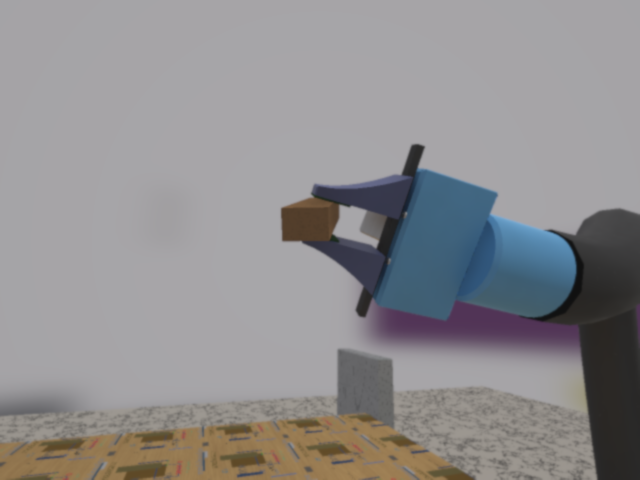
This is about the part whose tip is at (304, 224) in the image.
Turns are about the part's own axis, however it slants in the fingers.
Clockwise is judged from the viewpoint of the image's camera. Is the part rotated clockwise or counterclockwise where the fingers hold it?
counterclockwise
